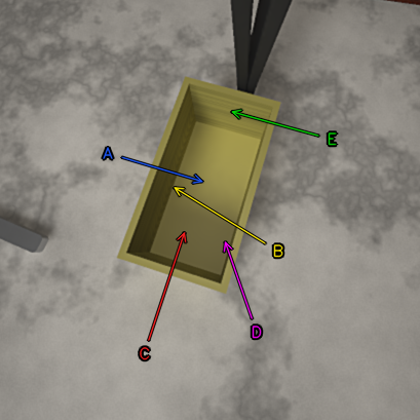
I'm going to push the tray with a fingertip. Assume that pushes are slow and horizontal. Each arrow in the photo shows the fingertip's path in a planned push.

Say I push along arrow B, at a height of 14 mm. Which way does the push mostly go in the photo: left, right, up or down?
left

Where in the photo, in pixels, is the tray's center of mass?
[206, 187]

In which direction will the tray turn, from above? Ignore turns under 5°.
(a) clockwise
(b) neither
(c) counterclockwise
a
